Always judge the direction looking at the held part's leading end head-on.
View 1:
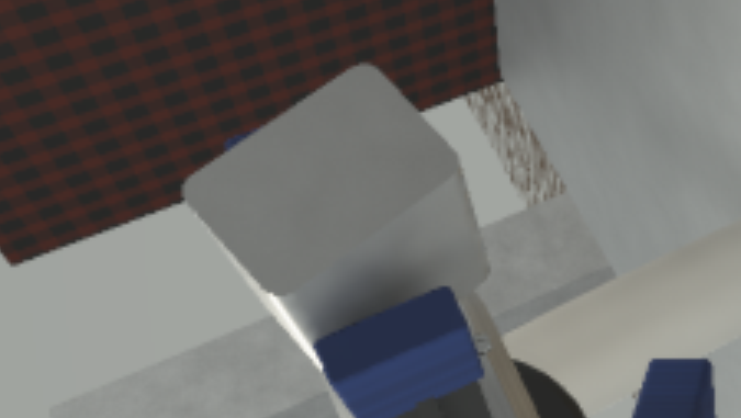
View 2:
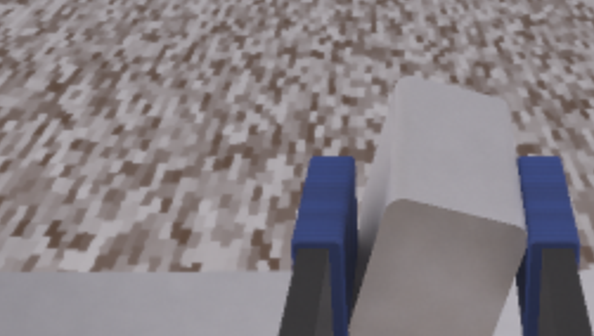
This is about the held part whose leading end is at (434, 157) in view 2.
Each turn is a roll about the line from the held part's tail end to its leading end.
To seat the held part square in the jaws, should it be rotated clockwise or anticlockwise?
Clockwise
